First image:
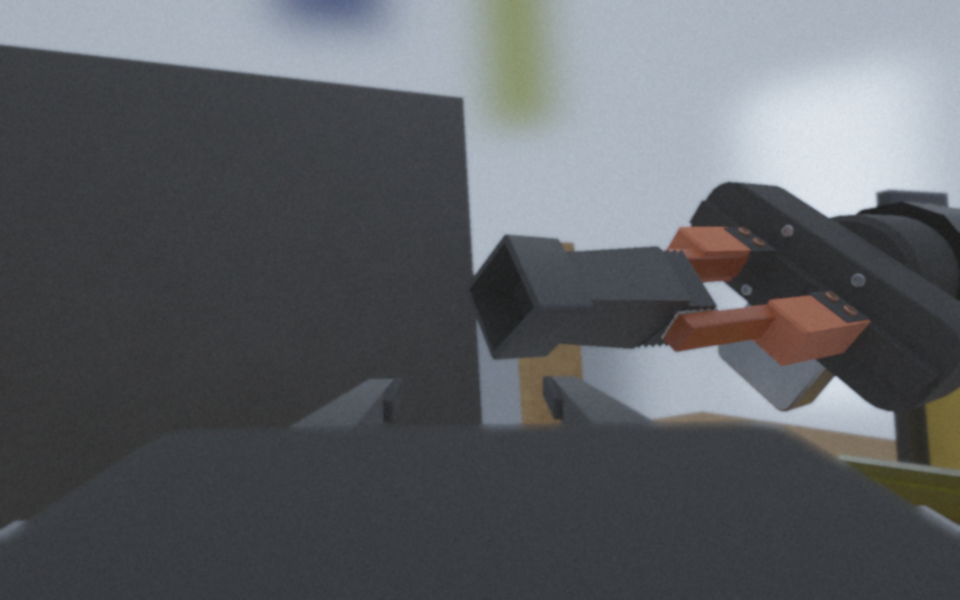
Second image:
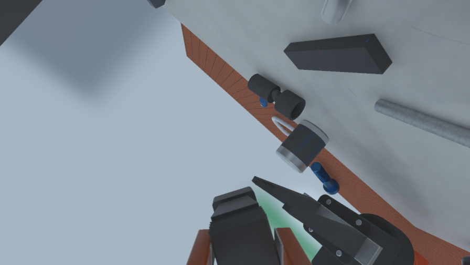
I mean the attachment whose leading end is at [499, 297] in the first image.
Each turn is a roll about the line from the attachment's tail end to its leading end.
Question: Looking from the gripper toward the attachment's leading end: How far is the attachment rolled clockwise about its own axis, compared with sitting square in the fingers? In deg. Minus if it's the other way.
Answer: -16
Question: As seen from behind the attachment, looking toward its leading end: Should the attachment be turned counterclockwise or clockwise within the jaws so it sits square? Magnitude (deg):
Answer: clockwise, 16°
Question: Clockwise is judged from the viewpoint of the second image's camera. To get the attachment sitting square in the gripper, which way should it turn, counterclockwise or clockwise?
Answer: clockwise
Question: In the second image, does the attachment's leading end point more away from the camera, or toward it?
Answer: away
